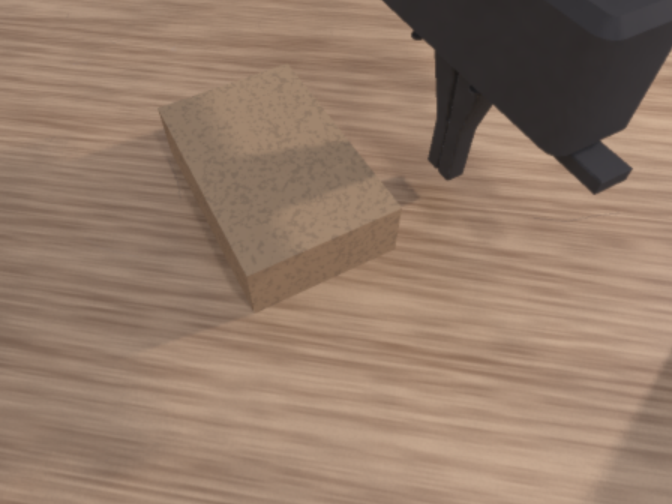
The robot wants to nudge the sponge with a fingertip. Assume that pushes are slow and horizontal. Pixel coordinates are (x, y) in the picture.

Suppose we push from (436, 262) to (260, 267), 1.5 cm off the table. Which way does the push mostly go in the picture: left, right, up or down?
left

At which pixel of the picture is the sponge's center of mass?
(272, 176)

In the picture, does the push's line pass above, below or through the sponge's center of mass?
Below it

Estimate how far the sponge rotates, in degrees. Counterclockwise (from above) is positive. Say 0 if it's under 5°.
-18
